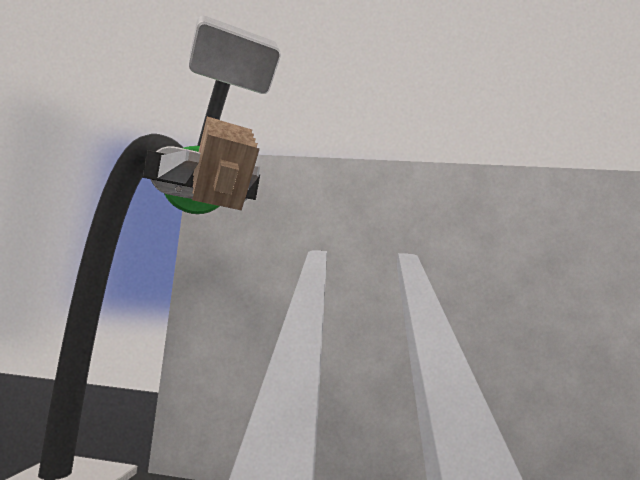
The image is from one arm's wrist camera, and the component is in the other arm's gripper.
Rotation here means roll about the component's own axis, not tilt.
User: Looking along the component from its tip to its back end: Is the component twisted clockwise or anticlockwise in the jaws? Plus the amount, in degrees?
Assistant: clockwise, 2°
